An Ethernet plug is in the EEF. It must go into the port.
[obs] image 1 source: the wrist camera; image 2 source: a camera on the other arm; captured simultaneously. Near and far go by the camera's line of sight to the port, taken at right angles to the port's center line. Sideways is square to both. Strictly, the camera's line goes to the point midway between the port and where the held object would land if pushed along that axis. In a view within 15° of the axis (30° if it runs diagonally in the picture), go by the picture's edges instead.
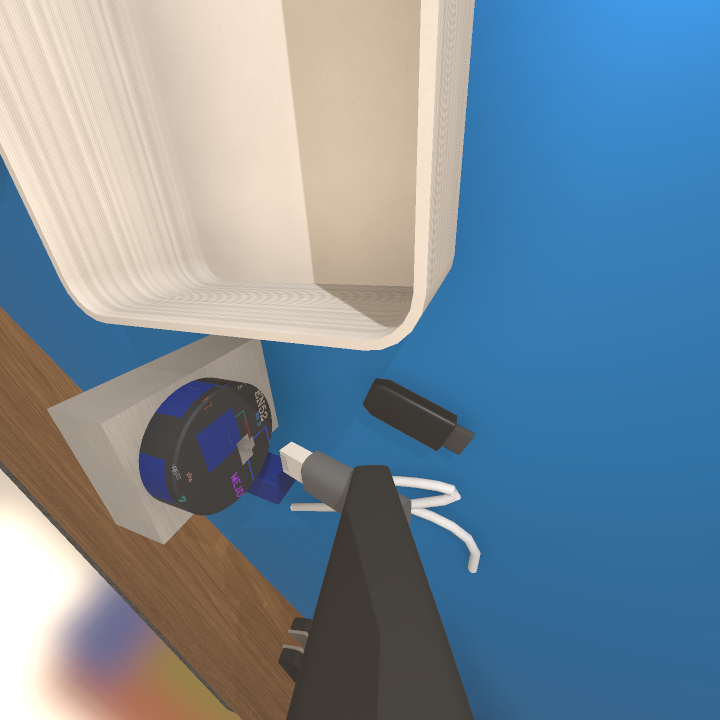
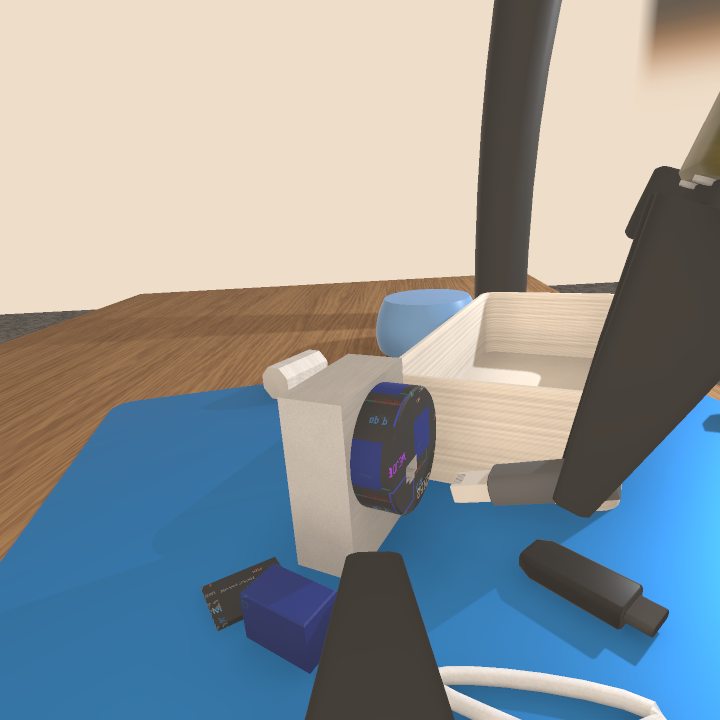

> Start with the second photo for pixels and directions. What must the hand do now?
Swing the Ethernet plug's rear end 14° toward the bottom of the picture and 8° to the far side, pivoting on its tip. Shift the Ethernet plug 0.38 cm toward the top of the picture. Then slide it straight in.
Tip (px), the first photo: [287, 456]
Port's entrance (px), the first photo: [245, 449]
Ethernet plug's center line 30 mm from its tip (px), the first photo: [340, 487]
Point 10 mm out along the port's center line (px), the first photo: [264, 454]
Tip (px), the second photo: [456, 487]
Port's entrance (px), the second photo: [411, 468]
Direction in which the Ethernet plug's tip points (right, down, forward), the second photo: [-0.84, 0.19, 0.50]
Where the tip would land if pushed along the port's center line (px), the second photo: [410, 478]
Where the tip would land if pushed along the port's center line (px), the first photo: [251, 447]
